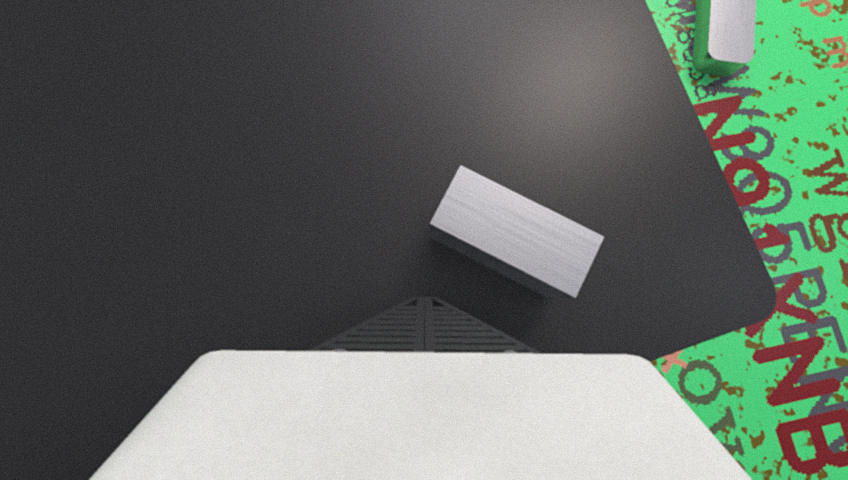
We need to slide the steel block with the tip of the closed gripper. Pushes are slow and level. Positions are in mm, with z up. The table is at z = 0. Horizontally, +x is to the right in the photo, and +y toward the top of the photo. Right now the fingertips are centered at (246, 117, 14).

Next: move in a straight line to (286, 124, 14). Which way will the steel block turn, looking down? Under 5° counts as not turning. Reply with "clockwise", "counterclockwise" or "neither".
counterclockwise

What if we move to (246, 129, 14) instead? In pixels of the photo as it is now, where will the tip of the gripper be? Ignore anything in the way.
(424, 268)
